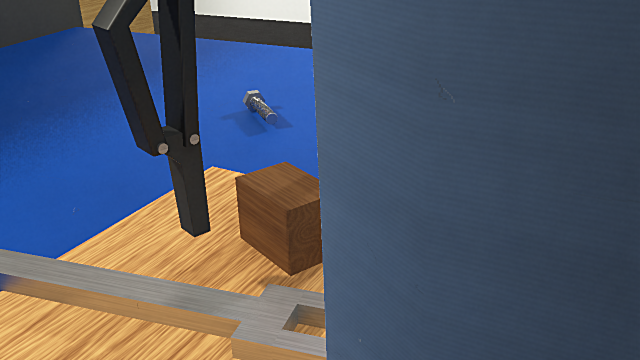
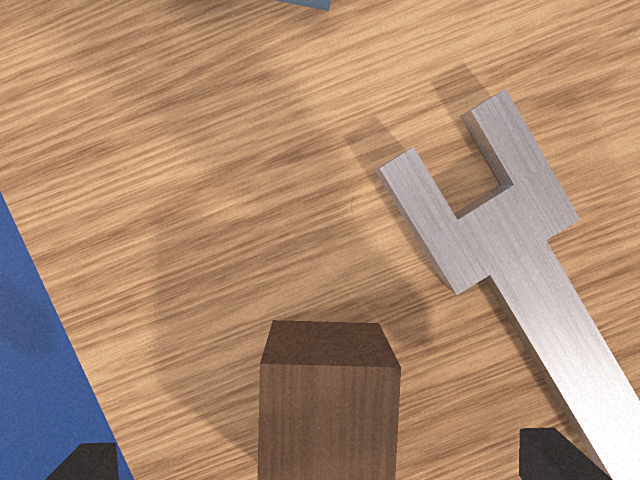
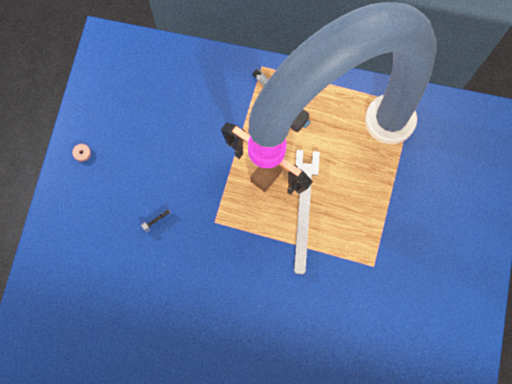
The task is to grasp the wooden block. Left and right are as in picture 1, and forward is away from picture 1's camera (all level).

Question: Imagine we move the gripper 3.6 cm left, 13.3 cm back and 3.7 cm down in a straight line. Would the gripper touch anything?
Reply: Yes.
